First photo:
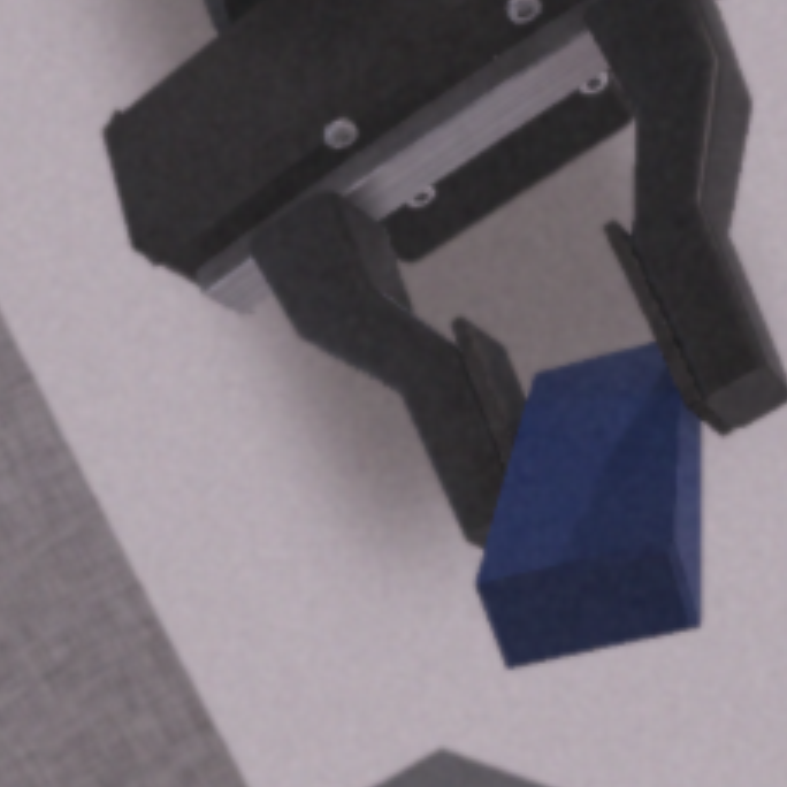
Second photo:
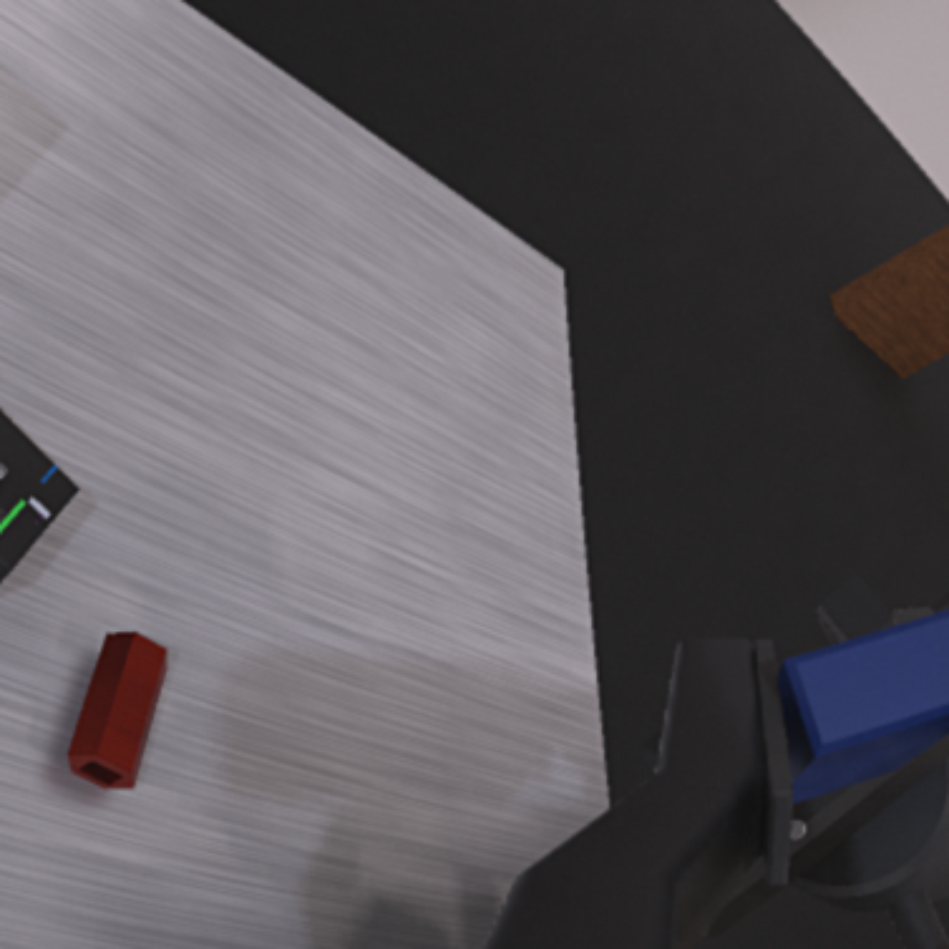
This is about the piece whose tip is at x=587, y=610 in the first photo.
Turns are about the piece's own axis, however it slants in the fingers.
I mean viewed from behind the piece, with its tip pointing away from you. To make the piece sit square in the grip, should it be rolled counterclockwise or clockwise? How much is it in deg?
16° clockwise
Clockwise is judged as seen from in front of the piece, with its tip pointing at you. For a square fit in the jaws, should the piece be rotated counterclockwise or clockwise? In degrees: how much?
16° counterclockwise
